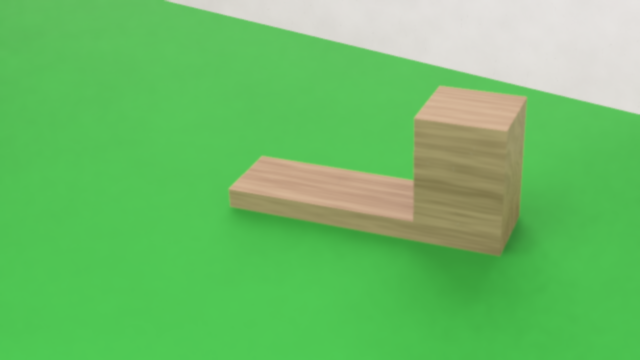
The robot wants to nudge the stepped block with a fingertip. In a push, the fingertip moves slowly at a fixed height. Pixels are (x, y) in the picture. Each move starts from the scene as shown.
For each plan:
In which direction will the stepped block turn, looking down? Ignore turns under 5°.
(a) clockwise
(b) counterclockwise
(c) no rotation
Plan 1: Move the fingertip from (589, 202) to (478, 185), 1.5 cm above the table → b
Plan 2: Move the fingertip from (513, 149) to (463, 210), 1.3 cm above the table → a
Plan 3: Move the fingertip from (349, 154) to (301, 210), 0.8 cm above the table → b
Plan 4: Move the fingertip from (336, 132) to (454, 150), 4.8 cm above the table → b
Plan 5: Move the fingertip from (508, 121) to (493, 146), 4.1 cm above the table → a
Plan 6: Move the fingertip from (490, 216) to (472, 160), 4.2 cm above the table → b
